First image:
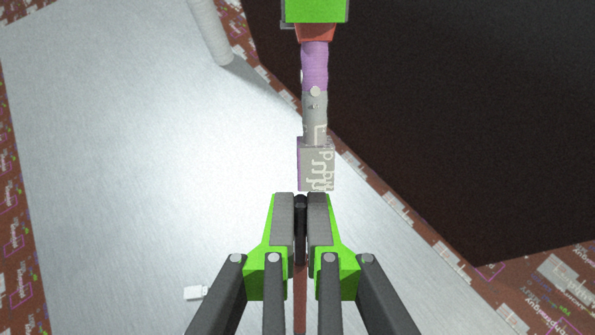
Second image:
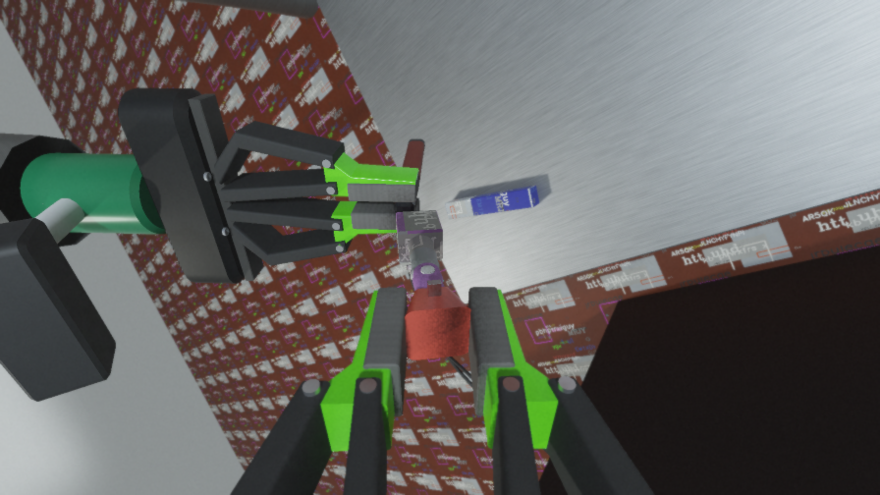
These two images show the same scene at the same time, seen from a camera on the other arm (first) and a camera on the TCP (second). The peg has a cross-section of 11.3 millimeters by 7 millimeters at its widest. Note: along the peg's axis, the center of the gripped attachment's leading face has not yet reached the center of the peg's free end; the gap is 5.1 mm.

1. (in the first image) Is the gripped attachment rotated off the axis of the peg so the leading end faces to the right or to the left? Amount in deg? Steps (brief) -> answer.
Leading end at (314, 182)
50 mm back along its center line: (314, 85)
If it were straight, that would be at (318, 87)
The difference has a component of 3.4 px to the left
At about 2.2 px/mm, that's 3.4 / 2.2 = 1.5 mm
Its tail end leans asin(1.5 / 50) = 2° that way, so its leading end points to the right
=> 2° right
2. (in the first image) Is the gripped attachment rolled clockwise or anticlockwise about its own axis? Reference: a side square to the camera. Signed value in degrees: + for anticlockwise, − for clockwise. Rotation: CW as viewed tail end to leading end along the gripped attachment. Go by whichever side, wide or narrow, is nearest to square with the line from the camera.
3
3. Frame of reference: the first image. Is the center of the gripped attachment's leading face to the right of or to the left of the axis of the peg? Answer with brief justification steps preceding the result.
Leading end at (314, 182), peg at (300, 198)
Gap along the axis ≈ 5.1 mm
Pushed straight on, it lands at (314, 190)
Its miss has a component of 13.5 px to the right
Scale that way ≈ 1.86 px/mm
Offset = 13.5 / 1.86 = 7.3 mm
=> Right
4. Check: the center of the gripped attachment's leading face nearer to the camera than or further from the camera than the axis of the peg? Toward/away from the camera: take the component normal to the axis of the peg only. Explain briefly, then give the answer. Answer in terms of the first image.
The first image: leading end at (314, 182), peg at (300, 198)
The second image: leading end at (416, 225), peg at (403, 209)
Let g be the gap along the axis, d the offset away from the first image's camera, and s the offset to the right in the first image
s ≈ 7.2 mm
In the first image it looks 8.6 mm out along the axis: 0.8 g + 0.6 d - 0.02 s = 8.6
In the second image it looks 8.9 mm across the axis (right is positive): 0.98 d + 0.17 s = 8.9
Solving: g = 5.1 mm, d = 7.8 mm
=> Further
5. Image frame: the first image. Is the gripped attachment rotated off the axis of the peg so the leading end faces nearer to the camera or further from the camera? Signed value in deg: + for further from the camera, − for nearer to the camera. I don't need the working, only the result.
-9
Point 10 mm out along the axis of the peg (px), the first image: (300, 182)
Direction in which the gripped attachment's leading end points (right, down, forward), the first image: [0.02, 0.93, 0.37]
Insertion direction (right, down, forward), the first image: [0.00, 0.87, 0.50]
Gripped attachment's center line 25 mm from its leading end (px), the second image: (421, 248)
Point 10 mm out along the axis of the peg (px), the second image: (402, 217)
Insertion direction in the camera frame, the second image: [0.01, -0.52, 0.85]
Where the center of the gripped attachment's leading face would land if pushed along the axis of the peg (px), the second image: (417, 221)
